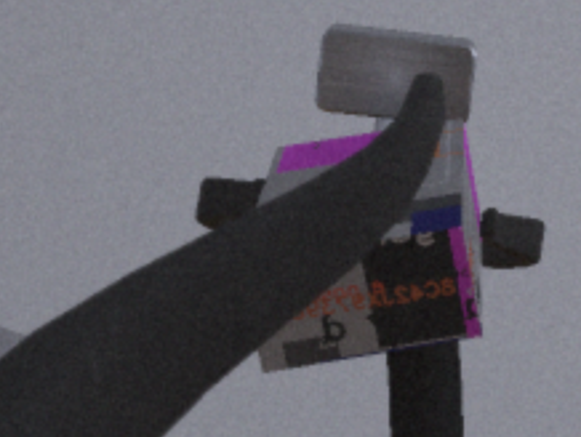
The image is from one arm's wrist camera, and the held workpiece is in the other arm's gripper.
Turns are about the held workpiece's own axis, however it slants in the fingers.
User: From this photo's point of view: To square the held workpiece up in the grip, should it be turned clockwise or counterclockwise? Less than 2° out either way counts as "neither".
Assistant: clockwise

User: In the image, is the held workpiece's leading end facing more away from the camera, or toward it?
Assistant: toward

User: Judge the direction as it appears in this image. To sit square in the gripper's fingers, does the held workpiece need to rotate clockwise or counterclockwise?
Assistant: clockwise

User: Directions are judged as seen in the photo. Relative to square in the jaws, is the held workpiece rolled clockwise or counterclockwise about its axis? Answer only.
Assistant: counterclockwise

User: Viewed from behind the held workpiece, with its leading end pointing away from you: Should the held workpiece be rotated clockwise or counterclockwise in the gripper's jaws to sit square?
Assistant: counterclockwise
